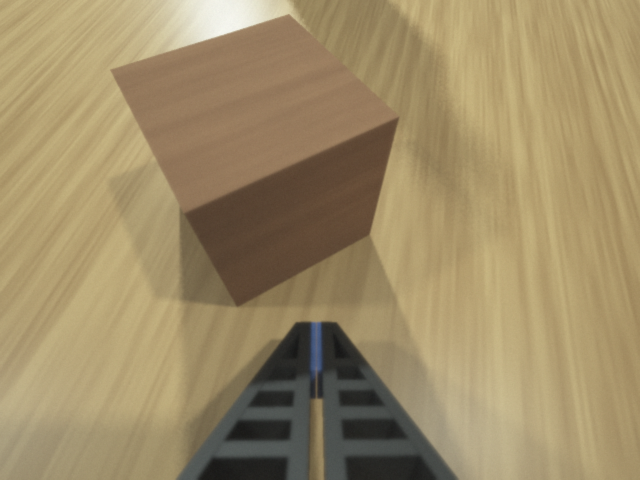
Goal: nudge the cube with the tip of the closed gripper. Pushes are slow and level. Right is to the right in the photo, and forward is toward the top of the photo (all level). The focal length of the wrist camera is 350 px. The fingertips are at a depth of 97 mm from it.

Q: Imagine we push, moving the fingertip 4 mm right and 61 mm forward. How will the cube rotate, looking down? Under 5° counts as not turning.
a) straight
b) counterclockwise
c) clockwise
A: b

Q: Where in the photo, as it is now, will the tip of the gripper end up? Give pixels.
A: (326, 169)
